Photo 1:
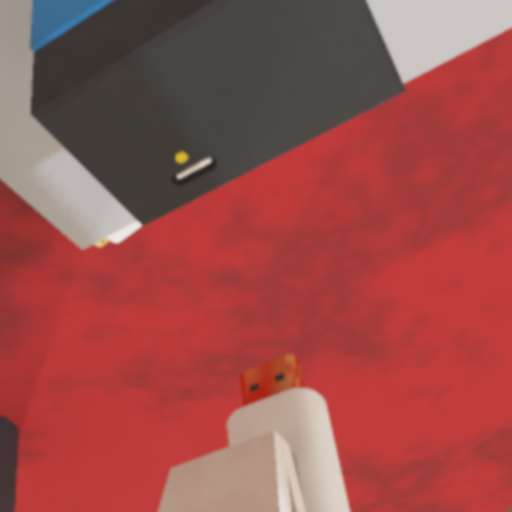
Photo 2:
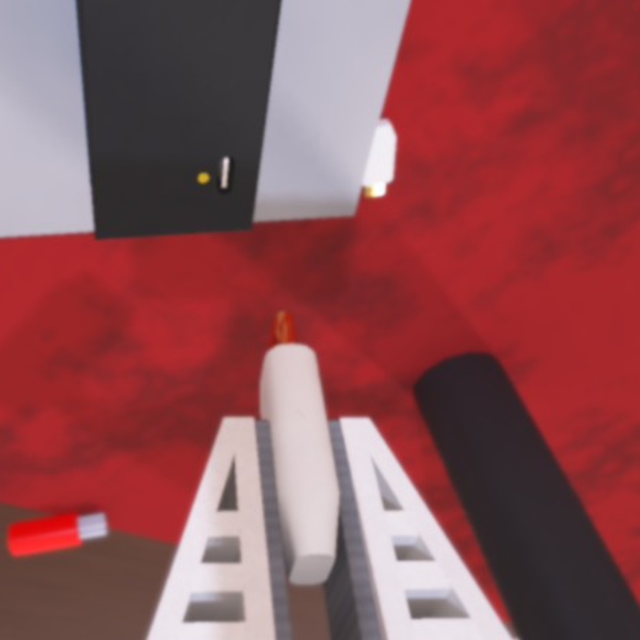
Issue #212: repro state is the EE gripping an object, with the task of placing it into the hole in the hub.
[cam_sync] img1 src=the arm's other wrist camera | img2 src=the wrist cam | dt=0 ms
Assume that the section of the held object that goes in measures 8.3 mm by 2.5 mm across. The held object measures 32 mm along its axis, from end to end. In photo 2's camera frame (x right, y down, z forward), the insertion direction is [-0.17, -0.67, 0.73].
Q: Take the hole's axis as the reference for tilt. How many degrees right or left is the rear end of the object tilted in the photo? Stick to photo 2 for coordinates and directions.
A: 7° left.

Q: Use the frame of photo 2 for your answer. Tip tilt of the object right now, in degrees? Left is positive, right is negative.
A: -7°

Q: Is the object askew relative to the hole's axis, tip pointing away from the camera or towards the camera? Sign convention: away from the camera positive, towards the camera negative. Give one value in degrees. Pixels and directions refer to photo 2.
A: +2

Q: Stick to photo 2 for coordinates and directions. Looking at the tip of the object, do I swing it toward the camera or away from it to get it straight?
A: Toward

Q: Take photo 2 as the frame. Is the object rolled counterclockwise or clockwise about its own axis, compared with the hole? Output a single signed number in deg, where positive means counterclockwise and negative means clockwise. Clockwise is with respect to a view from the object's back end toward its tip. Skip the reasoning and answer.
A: 0

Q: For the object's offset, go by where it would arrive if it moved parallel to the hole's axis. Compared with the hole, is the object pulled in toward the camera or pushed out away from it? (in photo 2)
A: Pulled in

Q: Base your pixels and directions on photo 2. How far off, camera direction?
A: 6 mm too close to the camera.
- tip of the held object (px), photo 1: (268, 367)
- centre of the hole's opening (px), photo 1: (194, 172)
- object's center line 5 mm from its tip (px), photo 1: (273, 398)
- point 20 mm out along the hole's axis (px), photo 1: (209, 257)
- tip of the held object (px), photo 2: (280, 330)
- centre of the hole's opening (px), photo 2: (225, 175)
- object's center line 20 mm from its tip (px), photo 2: (297, 464)
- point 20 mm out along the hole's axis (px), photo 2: (246, 247)
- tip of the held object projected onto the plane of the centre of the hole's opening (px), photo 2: (226, 151)
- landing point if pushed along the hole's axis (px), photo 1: (221, 155)

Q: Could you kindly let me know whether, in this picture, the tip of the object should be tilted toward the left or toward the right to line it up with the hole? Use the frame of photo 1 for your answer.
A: The tip should be tilted toward the left.

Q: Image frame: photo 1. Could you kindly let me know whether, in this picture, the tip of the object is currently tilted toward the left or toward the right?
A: The tip is tilted toward the right.
